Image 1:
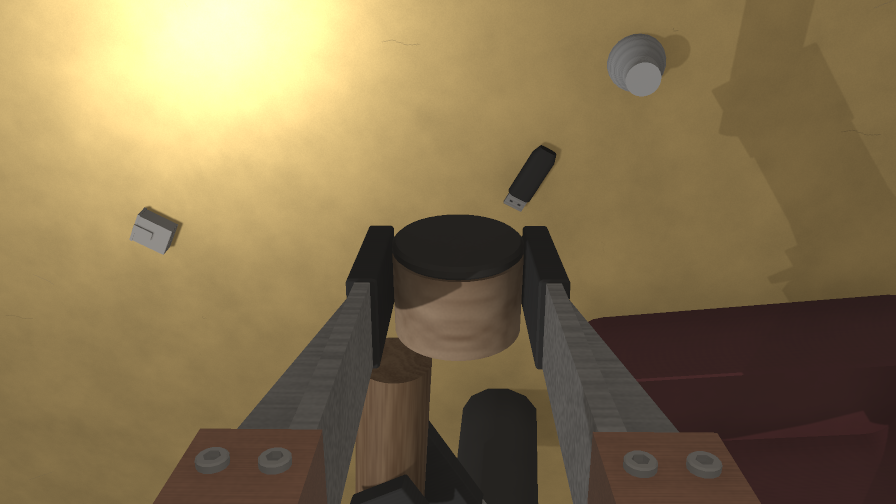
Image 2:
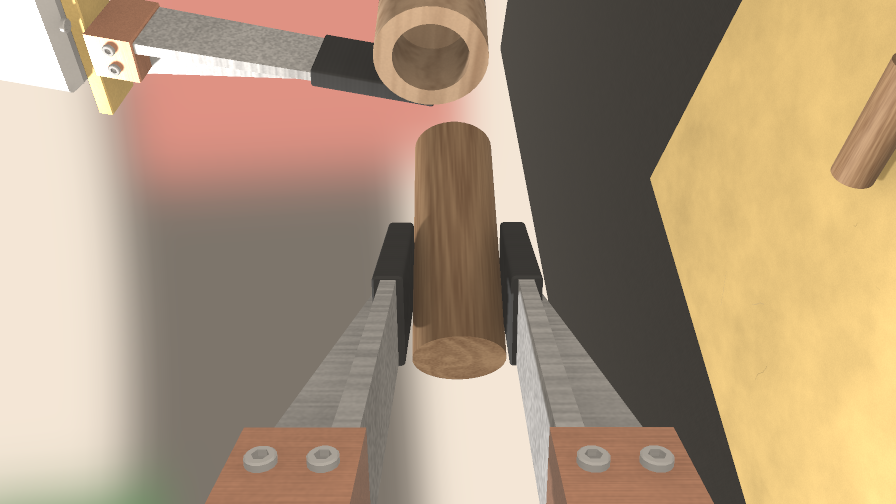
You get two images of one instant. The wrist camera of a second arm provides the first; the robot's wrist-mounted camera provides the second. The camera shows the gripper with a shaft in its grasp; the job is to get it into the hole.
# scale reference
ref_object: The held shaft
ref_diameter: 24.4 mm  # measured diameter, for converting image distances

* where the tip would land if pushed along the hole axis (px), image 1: (391, 308)
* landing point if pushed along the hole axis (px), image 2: (452, 111)

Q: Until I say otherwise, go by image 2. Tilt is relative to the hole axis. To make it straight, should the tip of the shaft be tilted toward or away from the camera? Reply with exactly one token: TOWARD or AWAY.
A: AWAY

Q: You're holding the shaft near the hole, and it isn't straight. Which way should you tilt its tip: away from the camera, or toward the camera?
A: away
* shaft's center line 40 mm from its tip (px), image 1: (391, 454)
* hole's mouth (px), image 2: (430, 58)
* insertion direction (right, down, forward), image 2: [0.00, -0.78, 0.63]
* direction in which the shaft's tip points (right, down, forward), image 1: [0.06, -0.89, -0.46]
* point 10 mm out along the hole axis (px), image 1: (457, 353)

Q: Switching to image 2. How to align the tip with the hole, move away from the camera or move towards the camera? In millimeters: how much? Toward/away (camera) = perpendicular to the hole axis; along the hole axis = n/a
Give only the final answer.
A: towards, 21.1 mm

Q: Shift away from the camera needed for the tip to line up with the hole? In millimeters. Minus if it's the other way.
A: -21.1
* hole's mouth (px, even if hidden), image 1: (457, 325)
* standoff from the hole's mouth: 18.8 mm
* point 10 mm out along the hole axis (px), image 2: (430, 78)
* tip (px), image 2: (453, 149)
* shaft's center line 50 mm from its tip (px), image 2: (457, 279)
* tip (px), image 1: (393, 359)

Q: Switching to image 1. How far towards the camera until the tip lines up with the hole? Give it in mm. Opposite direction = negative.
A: 10.5

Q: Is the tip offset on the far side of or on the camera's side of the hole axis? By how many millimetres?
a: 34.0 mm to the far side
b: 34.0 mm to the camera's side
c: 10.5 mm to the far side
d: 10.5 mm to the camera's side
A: c
